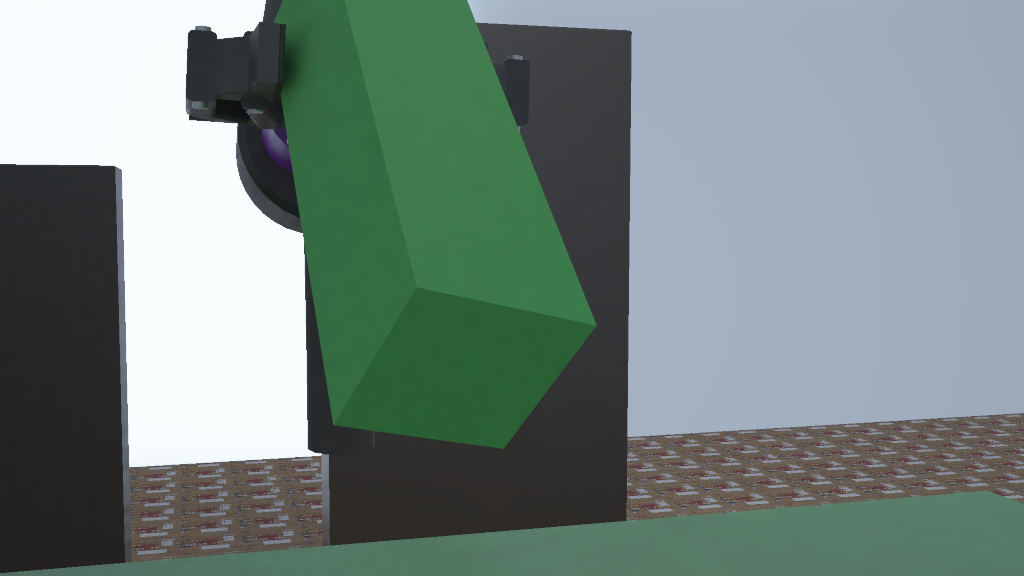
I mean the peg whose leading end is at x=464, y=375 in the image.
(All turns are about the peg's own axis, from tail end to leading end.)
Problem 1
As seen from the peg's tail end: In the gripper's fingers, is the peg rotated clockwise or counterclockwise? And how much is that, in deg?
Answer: Counterclockwise, 17 deg
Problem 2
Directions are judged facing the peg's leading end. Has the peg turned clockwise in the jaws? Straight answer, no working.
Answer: Yes
